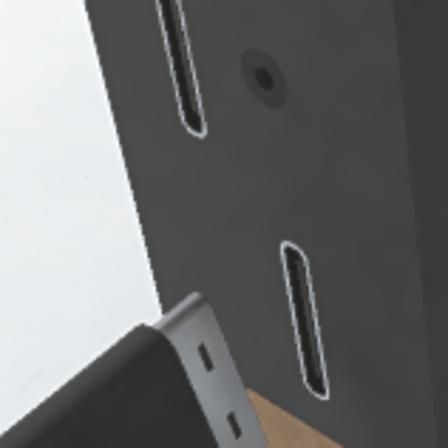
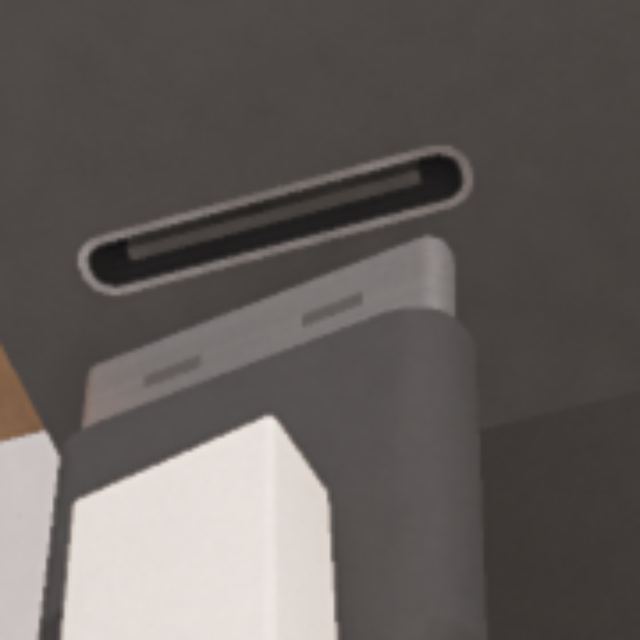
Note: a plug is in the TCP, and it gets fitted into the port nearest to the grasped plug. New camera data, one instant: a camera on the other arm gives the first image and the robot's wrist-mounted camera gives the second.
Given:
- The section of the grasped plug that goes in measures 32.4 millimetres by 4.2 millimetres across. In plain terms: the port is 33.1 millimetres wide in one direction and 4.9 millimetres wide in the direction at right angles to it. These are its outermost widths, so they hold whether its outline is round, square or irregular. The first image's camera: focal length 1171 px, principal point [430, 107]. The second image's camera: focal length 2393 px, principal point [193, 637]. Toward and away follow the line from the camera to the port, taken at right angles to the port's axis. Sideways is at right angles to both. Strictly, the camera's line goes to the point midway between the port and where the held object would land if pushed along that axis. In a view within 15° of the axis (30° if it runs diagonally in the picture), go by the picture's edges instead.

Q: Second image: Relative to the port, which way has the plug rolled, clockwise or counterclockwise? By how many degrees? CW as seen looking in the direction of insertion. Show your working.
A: Across its leading end, its midline runs from [94, 385] to [448, 248]
Matched to the port, that would run from [78, 361] to [461, 275]
So it's rolled about 11° counterclockwise
So: Counterclockwise, 11°
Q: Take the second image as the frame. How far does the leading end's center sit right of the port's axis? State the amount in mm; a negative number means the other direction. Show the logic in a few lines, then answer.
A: Leading end at [265, 319], port at [272, 222]
Gap along the axis ≈ 15.3 mm
Pushed straight in, it lands at [265, 204]
Its miss has a component of 6.8 px left
Scale that way ≈ 11.81 px/mm
Offset = 6.8 / 11.81 = 0.6 mm
So: -0.6
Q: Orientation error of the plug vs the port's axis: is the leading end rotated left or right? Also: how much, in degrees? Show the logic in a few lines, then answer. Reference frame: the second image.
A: Leading end at [265, 319]
10 mm back along its center line: [261, 407]
If it were straight, that would be at [265, 401]
The difference has a component of 3.9 px left
At about 12.95 px/mm, that's 3.9 / 12.95 = 0.3 mm
Its rear end leans asin(0.3 / 10) = 2° that way, so its leading end points right
So: Right, 2°
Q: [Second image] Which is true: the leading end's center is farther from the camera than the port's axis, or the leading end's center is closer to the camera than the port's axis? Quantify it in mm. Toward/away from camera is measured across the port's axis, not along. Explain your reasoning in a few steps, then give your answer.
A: The second image: leading end at [265, 319], port at [272, 222]
The first image: leading end at [231, 370], port at [305, 323]
Let g be the gap along the axis, d the offset away from the second image's camera, and s the offset to the right in the second image
s ≈ -0.6 mm
In the second image it looks 7.7 mm out along the axis: 0.6 g + 0.8 d = 7.7
In the first image it looks 14.1 mm out along the axis: 0.88 g - 0.2 d - 0.43 s = 14.1
Solving: g = 15.3 mm, d = -1.9 mm
So: Closer, 1.9 mm
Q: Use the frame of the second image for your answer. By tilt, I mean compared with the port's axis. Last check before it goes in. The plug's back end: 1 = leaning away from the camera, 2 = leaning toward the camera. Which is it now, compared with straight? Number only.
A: 1
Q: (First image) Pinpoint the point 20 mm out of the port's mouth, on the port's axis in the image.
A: [217, 392]
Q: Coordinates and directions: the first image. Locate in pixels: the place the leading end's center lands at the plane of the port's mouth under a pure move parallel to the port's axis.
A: [297, 319]
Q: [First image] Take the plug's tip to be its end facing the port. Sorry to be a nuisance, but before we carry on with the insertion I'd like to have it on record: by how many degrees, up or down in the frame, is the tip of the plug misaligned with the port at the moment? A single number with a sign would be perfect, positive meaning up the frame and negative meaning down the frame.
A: +4°
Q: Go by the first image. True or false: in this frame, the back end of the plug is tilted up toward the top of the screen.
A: False
